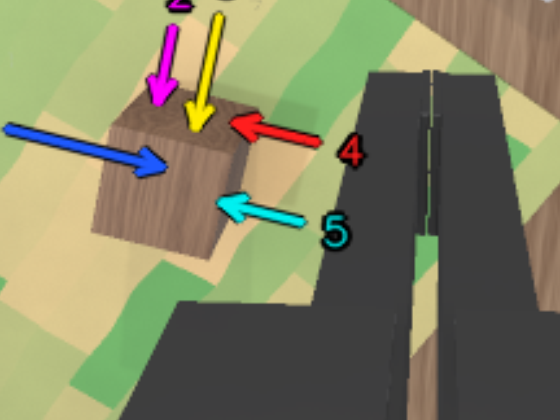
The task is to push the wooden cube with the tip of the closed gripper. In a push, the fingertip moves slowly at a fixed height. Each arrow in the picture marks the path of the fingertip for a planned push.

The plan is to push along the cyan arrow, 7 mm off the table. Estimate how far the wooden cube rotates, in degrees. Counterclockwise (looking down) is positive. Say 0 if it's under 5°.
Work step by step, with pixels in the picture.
The push goes from [301, 222] to [222, 202].
In the picture, it goes mostly left.
The center of mass is at [179, 166]. Projected to the push's height, it's at [189, 151].
The push's line passes below the center of mass.
Pushing left, below the center of mass, turns it clockwise.
Answer: -20
